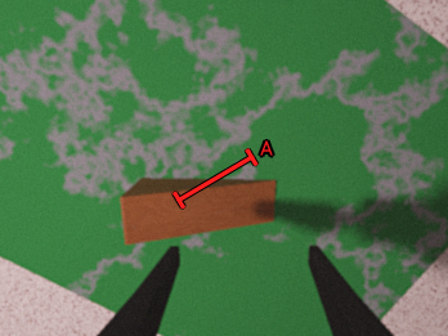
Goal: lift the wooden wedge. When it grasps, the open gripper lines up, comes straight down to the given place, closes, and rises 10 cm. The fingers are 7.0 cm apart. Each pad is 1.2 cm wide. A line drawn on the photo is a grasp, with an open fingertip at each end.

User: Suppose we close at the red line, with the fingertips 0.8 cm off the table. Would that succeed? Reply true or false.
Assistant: false
